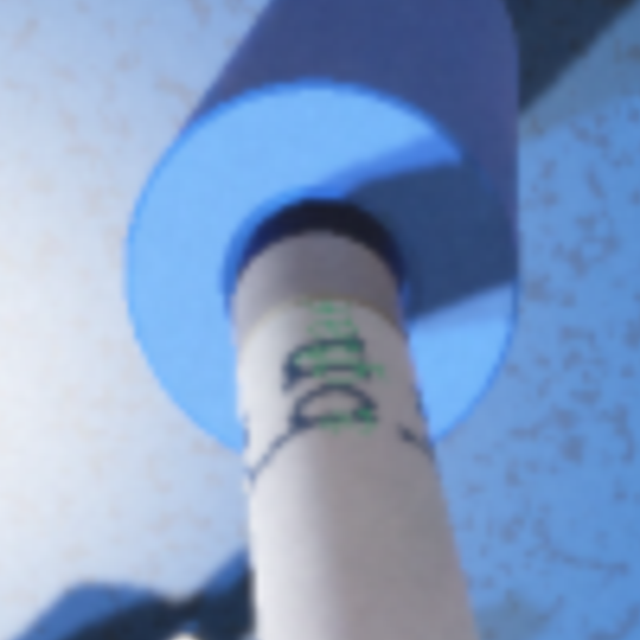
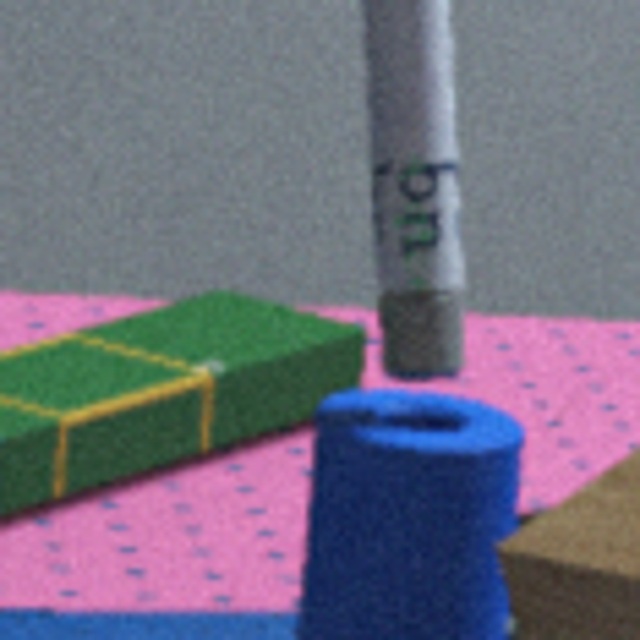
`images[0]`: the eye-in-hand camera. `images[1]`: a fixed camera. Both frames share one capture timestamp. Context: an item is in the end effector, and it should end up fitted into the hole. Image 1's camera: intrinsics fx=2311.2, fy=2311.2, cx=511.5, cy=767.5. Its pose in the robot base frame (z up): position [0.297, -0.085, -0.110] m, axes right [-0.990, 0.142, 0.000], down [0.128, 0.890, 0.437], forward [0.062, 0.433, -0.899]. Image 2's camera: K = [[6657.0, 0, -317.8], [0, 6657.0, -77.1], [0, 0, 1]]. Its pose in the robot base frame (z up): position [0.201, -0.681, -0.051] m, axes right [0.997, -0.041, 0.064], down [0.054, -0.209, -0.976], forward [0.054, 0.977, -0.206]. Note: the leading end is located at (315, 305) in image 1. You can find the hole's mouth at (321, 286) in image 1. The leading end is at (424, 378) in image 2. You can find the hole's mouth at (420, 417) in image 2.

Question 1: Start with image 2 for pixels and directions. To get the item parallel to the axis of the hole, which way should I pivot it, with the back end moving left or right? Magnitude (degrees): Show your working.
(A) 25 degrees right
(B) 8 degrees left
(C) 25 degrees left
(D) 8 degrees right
Leading end at (424, 378)
30 mm back along its center line: (408, 72)
If it were straight, that would be at (451, 80)
The difference has a component of 43.1 px left
At about 10.35 px/mm, that's 43.1 / 10.35 = 4.2 mm
Its back end leans asin(4.2 / 30) = 8° that way, so its leading end points right
Final answer: D
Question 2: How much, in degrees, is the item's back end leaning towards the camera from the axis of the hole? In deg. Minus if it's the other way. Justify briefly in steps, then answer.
If it were straight, the item would be seen about 75° from end-on
It's seen about 84° from end-on
Its back end leans 84 - 75 = 9° farther from the camera, so its leading end points closer to the camera
Final answer: -9
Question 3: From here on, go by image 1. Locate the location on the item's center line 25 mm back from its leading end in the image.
(355, 554)
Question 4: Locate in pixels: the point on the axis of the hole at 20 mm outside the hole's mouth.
(288, 400)
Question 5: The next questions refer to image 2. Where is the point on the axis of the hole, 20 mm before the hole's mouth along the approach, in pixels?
(438, 219)
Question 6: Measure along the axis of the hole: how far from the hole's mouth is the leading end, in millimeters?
4.0 mm
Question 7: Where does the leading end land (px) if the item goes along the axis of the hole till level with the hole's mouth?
(420, 417)
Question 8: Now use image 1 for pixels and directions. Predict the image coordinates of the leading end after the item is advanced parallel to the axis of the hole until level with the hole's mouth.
(321, 285)
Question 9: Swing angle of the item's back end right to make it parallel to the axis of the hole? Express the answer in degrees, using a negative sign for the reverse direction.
-8
